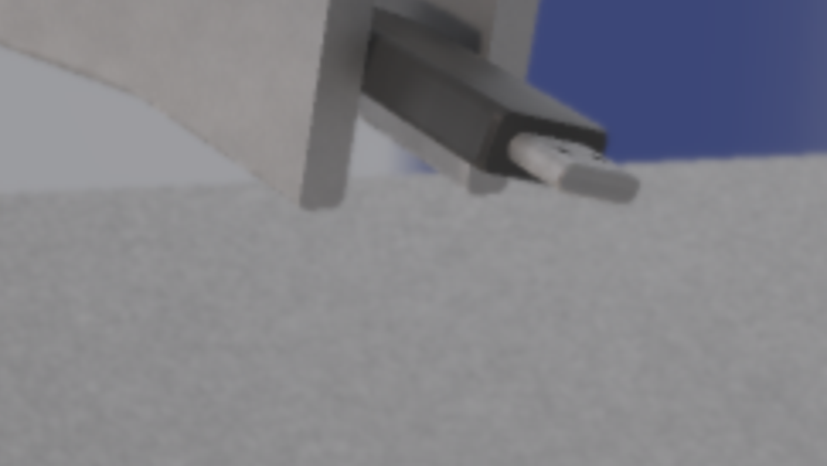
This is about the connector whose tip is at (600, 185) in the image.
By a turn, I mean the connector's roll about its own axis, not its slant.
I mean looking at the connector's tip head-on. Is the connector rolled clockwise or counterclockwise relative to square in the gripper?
clockwise
